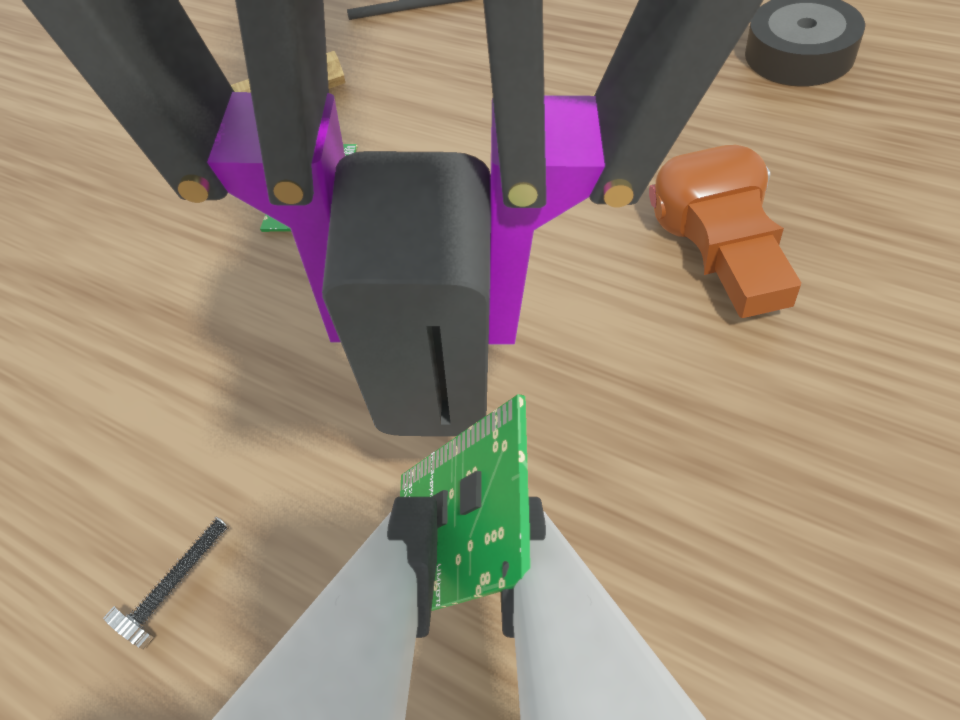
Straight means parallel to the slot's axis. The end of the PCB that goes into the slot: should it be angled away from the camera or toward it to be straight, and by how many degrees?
Toward the camera, 2.2°
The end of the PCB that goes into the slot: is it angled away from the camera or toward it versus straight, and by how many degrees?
Away from the camera, 2.2°
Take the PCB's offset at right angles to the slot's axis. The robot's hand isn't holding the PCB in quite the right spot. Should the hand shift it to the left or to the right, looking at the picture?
It should shift it to the left.
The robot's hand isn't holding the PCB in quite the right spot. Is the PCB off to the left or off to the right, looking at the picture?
It's off to the right.
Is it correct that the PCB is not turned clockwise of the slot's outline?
No
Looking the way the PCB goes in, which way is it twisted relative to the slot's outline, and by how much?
Clockwise, 27.2°
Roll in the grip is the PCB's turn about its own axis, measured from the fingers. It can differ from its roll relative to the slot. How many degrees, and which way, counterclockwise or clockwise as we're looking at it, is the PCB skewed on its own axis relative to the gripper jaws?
27.2 degrees clockwise
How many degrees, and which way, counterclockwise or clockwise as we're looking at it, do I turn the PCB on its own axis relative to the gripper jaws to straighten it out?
27.2 degrees counterclockwise
